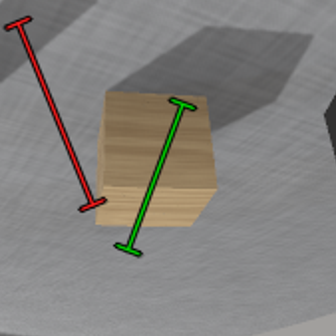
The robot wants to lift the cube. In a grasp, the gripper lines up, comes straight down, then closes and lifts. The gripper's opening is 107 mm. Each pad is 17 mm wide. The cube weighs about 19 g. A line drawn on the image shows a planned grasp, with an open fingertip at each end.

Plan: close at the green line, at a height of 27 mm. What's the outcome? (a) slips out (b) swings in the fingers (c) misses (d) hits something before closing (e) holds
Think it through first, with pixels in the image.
Open fingertips: [128, 249] and [182, 104]
Way in: clear.
The fingers overlap it by 4 mm from their tips.
Width at the pads: 31 mm
Once gripped, the pads press on it head-on.
Weight: about 19 g
Center of mass: [150, 163], 1 mm horizontally from the middle of where it's gripped
The pads can hold that.
Answer: e
